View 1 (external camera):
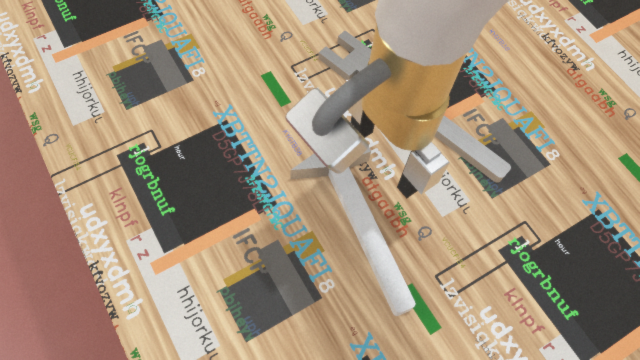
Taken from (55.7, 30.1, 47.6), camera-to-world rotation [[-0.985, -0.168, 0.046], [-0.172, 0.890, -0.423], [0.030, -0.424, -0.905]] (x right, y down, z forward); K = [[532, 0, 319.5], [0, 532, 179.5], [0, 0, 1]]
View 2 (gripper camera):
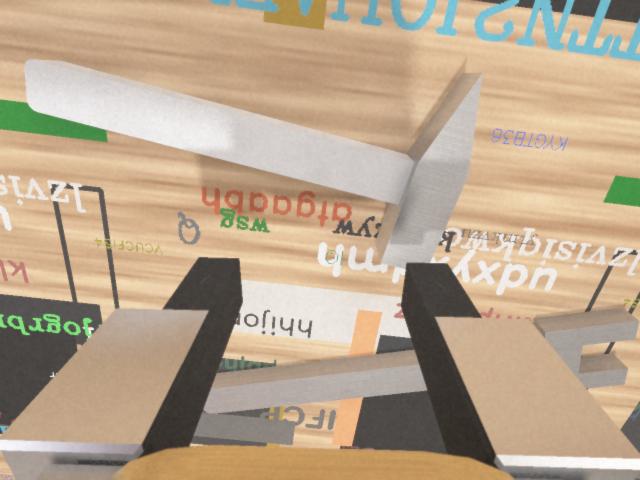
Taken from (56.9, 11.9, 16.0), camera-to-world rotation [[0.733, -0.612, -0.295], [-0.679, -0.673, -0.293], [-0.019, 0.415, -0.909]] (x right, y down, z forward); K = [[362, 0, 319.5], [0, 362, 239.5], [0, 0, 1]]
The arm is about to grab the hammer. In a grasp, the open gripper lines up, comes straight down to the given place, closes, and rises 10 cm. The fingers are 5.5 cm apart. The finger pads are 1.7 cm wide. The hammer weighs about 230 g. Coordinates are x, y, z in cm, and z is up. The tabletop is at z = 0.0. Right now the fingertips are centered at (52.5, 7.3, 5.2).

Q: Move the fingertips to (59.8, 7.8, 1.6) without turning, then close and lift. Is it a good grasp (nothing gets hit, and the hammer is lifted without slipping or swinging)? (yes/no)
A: yes
